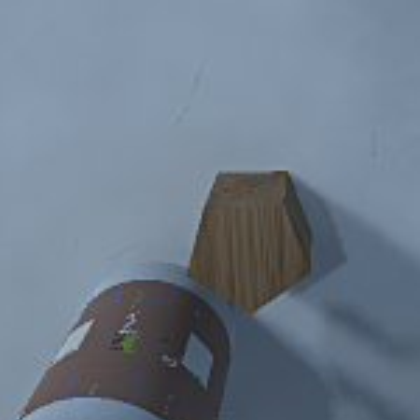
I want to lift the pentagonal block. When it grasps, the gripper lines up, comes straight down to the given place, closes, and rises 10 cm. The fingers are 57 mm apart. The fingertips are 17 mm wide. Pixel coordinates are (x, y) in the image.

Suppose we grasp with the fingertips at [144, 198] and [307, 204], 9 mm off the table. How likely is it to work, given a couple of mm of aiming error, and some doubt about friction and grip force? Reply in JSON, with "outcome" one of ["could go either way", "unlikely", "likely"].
{"outcome": "could go either way"}
